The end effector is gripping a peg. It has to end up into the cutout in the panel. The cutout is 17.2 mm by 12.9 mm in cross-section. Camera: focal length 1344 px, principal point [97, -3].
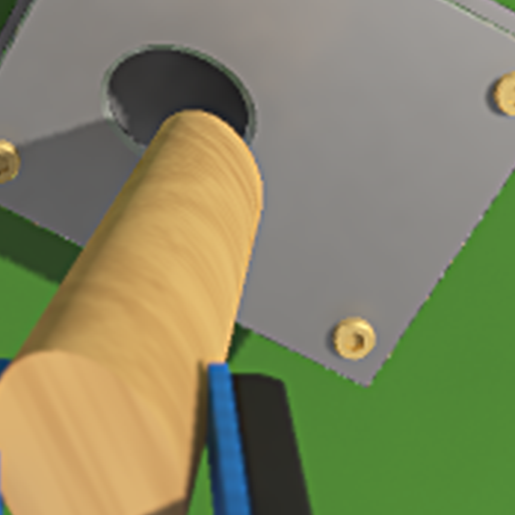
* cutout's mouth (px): [178, 109]
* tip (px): [207, 177]
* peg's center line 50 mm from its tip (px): [130, 362]
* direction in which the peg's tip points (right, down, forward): [0.19, -0.13, 0.97]
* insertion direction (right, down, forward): [0.02, -0.27, 0.96]
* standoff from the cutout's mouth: 13 mm
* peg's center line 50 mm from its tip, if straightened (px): [251, 463]
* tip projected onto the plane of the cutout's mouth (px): [200, 131]
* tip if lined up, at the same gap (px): [183, 152]

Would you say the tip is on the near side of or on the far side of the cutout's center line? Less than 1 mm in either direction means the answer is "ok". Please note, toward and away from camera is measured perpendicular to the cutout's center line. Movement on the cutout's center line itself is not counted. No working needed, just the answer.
far side

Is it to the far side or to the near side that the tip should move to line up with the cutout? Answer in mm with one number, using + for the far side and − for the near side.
-3

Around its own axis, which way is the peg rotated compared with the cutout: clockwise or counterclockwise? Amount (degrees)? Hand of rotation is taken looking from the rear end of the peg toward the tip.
clockwise, 34.3 deg

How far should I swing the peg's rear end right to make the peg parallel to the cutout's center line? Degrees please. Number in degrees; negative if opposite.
8.5

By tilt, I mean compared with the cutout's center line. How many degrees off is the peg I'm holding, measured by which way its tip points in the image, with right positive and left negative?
8.5°

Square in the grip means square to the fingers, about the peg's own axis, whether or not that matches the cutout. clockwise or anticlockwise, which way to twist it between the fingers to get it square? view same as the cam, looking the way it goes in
clockwise

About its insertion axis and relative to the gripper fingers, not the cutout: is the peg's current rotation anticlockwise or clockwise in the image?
anticlockwise

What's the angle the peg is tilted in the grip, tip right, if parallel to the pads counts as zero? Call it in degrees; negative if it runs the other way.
9.9

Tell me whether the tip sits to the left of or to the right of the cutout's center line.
right

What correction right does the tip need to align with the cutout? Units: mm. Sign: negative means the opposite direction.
-2

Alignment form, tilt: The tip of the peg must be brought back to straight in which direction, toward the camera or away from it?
The tip must be brought back 9.7° toward the camera.

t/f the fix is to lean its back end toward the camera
false
